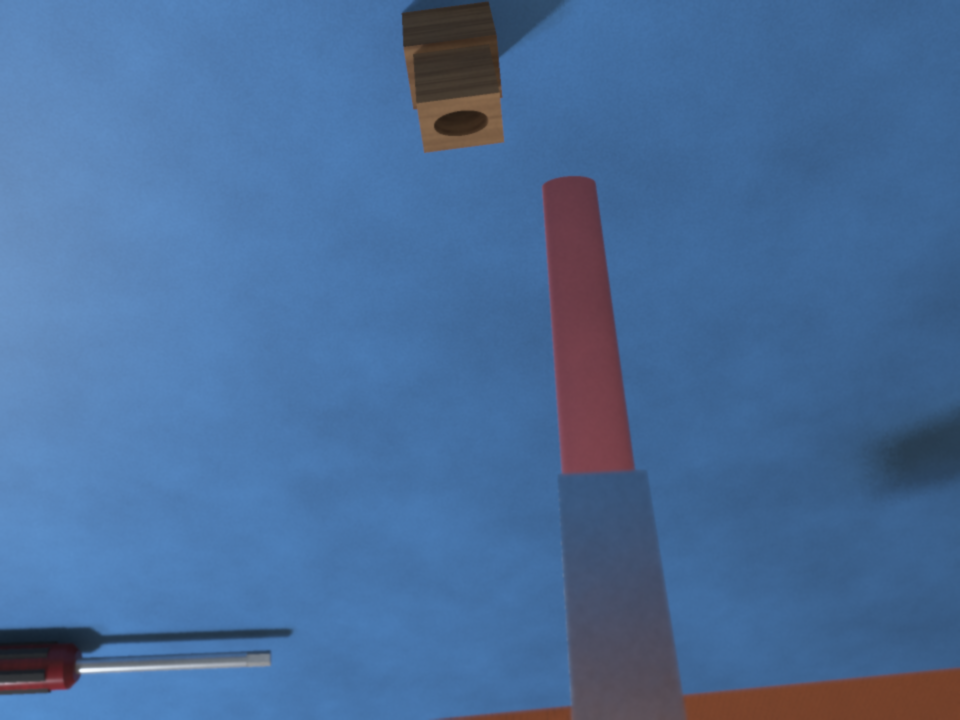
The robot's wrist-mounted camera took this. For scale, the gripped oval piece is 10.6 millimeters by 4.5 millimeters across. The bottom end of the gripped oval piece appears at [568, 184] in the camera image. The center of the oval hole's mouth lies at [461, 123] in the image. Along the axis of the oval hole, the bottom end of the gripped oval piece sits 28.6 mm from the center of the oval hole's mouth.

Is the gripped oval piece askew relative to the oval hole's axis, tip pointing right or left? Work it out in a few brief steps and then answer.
Tip at [568, 184]
50 mm back along its center line: [588, 371]
If it were straight, that would be at [617, 349]
The difference has a component of 32.8 px left
At about 6.37 px/mm, that's 32.8 / 6.37 = 5.1 mm
Its rear end leans asin(5.1 / 50) = 6° that way, so its tip points right
Answer: right
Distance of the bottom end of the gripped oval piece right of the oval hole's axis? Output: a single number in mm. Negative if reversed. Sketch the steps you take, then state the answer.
Tip at [568, 184], oval hole at [461, 123]
Gap along the axis ≈ 28.6 mm
Pushed straight in, it lands at [548, 117]
Its miss has a component of 87.0 px right
Scale that way ≈ 4.58 px/mm
Offset = 87.0 / 4.58 = 19.0 mm
Answer: 19.0
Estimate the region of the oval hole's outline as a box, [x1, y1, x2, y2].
[433, 110, 488, 136]
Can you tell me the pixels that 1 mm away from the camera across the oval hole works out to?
4.2
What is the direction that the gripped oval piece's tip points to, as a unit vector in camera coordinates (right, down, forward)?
[0.00, -0.73, 0.69]
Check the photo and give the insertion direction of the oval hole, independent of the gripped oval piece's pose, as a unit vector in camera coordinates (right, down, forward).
[-0.08, -0.66, 0.75]
